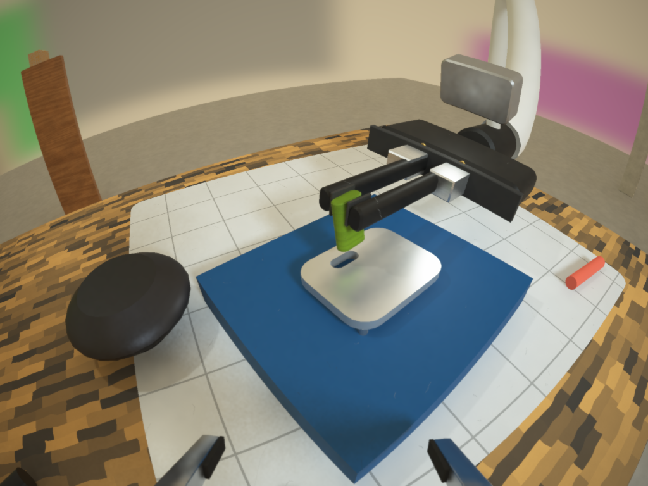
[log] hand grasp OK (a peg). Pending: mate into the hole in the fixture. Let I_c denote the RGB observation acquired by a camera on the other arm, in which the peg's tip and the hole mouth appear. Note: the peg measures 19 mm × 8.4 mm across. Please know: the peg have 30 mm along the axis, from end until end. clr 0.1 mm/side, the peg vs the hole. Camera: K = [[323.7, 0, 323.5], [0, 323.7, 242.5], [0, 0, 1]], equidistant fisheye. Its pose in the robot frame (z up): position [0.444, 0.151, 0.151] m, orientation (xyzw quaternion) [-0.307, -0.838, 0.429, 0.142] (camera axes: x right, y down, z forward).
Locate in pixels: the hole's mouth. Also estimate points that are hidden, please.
[344, 259]
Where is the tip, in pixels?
[351, 243]
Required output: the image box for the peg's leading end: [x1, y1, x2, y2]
[338, 236, 363, 251]
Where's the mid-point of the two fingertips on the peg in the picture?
[338, 209]
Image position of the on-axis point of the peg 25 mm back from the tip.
[347, 204]
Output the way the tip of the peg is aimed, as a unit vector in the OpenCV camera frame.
[0.13, 0.82, 0.55]
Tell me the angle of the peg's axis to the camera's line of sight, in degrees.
56 degrees
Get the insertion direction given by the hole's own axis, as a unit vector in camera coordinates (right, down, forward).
[0.03, 0.81, 0.59]
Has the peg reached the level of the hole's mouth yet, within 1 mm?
No
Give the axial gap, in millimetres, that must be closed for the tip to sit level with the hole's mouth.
9 mm
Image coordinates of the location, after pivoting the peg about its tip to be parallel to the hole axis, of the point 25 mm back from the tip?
[352, 205]
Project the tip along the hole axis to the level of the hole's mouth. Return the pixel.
[350, 256]
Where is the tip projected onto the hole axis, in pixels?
[344, 246]
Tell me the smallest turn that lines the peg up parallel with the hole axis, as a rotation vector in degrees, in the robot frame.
[-6, -3, 0]
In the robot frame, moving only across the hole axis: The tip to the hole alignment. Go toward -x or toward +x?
+x
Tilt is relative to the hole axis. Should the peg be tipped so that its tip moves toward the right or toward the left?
Its tip should move toward the left.
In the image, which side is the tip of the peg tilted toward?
Right
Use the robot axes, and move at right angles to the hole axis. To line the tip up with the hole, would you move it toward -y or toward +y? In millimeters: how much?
0 mm
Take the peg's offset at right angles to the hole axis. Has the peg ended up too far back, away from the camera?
Yes
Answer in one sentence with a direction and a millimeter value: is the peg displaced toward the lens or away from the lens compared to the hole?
It is displaced 3 mm away from the lens.
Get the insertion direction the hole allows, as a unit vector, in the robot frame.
[0.00, 0.00, -1.00]
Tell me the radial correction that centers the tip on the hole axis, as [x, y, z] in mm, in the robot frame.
[4.5, -0.2, 0.0]
